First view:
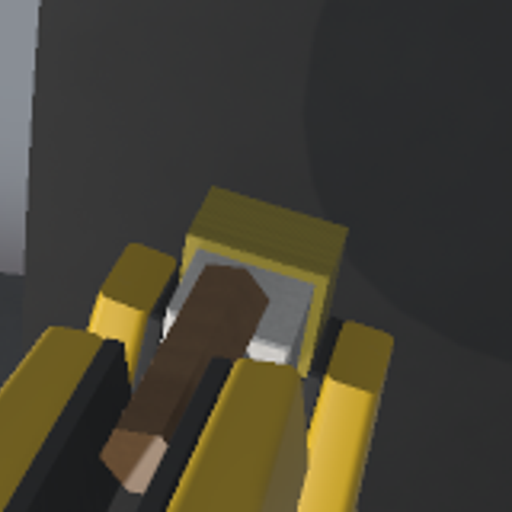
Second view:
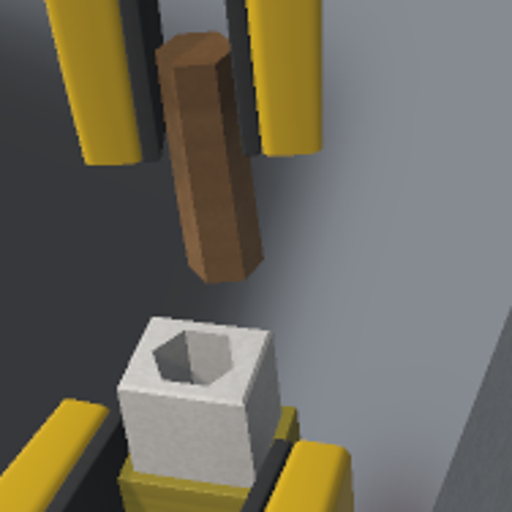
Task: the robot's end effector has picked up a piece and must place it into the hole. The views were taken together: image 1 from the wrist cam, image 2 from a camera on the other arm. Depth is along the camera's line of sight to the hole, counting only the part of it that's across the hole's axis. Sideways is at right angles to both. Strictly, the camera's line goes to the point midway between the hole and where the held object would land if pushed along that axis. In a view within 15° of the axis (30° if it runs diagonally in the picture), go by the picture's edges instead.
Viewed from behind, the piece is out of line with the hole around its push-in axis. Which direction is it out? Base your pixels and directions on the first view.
Counterclockwise
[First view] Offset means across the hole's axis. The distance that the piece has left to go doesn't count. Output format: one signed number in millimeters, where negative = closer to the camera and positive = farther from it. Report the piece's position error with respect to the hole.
-14
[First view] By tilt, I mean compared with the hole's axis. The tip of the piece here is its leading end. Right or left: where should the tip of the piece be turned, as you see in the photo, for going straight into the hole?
left
